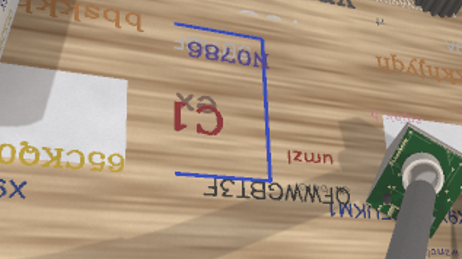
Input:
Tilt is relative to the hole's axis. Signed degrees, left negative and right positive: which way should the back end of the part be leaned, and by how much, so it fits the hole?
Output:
+8.7°
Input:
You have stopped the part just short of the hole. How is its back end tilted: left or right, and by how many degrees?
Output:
Left, 8.7°
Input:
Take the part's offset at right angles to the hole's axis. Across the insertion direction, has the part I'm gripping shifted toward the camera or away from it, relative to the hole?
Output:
It has shifted away from the camera.
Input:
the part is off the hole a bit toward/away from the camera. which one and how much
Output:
away, 3.8 mm
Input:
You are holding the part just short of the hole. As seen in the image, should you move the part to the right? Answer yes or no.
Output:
Yes
